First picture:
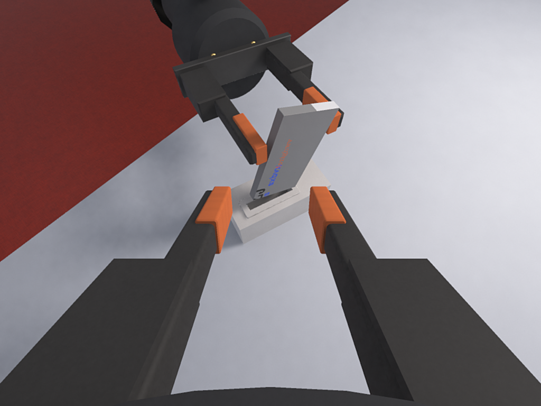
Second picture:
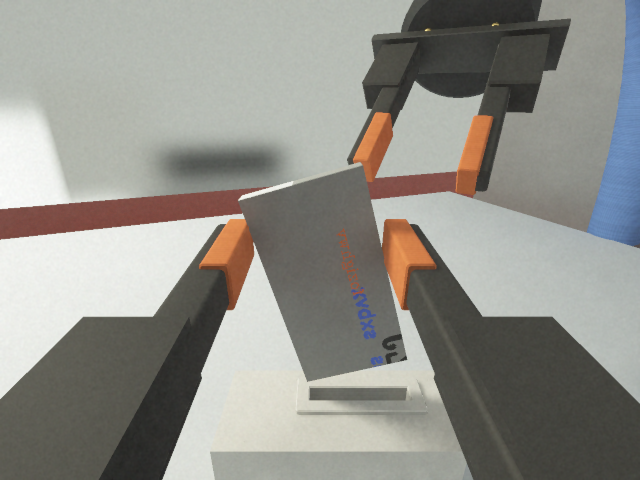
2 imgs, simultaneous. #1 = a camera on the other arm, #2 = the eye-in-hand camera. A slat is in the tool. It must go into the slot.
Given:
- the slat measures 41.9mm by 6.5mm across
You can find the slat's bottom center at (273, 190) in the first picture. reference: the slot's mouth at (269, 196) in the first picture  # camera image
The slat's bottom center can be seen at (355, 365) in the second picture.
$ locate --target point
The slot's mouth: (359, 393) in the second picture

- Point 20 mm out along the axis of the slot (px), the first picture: (270, 184)
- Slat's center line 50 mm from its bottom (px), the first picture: (293, 146)
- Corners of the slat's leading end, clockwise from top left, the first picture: (249, 194), (291, 181), (295, 186), (253, 200)
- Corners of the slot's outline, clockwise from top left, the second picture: (310, 386), (407, 386), (411, 399), (309, 399)
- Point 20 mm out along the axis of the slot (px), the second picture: (361, 355)
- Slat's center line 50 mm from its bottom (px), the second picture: (323, 261)
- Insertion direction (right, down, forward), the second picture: [0.00, 0.93, 0.37]
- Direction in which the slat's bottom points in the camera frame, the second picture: [0.27, 0.89, 0.36]
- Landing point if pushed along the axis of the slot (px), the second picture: (354, 389)
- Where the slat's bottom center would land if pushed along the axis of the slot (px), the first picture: (272, 197)

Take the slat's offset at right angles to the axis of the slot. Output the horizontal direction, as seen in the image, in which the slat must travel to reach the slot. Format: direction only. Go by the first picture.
left

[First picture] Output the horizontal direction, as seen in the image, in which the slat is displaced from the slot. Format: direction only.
right

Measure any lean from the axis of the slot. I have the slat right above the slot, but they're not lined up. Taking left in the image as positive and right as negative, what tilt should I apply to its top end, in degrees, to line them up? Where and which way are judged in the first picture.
13°

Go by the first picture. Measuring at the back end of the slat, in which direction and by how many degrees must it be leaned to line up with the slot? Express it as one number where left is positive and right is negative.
+13°

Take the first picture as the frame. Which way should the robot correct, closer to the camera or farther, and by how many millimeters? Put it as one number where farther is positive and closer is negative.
+1 mm

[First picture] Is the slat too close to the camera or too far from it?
Too close

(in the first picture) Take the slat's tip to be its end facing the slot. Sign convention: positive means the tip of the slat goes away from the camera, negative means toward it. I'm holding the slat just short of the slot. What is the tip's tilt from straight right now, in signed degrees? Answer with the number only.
-8

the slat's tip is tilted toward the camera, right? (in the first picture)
yes

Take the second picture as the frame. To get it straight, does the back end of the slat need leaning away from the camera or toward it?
Away from the camera
